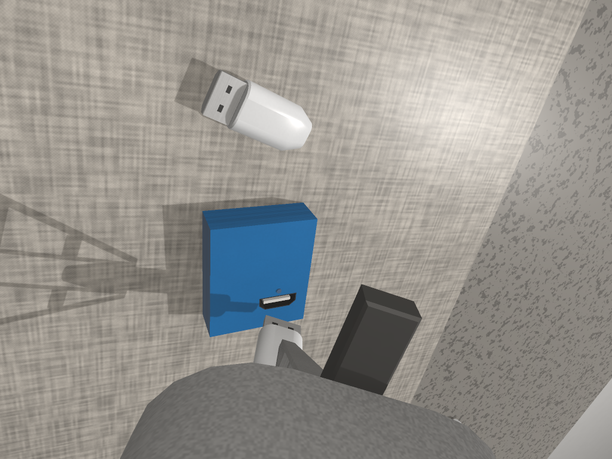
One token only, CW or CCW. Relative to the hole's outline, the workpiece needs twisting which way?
CCW
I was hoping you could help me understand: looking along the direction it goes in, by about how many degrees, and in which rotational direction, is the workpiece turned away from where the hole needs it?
15° clockwise
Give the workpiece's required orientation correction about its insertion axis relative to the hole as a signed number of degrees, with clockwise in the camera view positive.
-15°
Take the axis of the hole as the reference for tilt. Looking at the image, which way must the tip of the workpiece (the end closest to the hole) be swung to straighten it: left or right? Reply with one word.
left
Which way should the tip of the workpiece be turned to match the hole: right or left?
Left
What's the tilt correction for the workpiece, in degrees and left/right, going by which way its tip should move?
17° left
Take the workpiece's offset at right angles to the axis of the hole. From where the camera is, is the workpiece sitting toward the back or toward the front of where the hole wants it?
back
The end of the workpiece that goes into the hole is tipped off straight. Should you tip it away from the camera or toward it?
toward
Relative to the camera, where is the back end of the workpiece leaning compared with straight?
Toward the camera
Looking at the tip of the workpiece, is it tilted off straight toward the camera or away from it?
Away
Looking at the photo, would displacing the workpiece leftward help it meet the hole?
No
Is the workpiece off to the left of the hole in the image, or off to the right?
It's off to the left.
